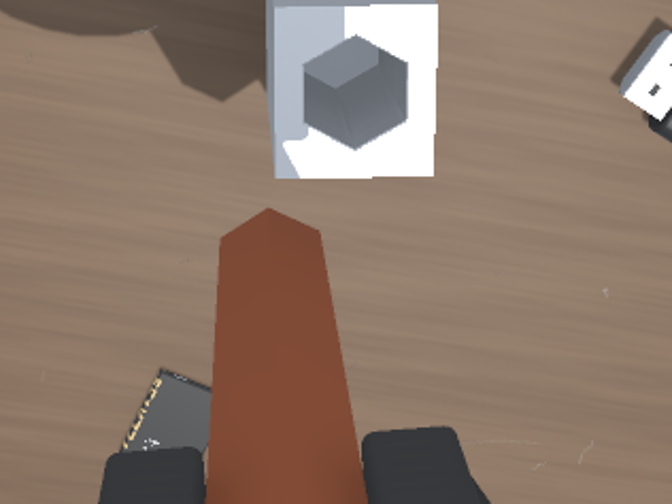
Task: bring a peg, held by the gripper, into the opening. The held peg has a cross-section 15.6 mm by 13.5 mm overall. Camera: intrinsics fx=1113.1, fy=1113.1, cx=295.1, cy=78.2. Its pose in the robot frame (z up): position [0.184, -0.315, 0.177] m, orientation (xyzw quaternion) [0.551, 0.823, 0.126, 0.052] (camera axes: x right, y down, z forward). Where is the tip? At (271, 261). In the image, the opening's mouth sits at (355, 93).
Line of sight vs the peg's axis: 23°
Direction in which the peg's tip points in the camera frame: [-0.04, -0.24, 0.97]
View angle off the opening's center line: 17°
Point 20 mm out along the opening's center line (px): (372, 137)
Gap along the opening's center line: 12.7 mm
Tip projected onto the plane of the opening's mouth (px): (269, 224)
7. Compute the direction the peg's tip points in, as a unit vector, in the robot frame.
[0.02, 0.02, -1.00]
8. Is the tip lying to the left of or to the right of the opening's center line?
Left
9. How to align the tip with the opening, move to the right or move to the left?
Right
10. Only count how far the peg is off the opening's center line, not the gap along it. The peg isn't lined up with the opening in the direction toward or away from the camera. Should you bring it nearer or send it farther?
Nearer
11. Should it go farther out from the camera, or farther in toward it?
Farther in toward the camera, 17.1 mm.
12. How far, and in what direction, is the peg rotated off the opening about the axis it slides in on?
3 degrees counterclockwise
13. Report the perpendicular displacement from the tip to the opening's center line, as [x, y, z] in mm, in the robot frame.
[-23.1, 3.7, 0.0]
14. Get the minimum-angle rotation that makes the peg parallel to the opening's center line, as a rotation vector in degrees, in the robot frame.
[-1, 1, 0]
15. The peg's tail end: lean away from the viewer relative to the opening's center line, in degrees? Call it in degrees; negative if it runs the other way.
-1
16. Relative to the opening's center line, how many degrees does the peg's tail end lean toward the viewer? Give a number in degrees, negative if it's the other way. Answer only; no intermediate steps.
1
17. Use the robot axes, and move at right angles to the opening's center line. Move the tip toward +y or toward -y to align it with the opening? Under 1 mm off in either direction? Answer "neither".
+y
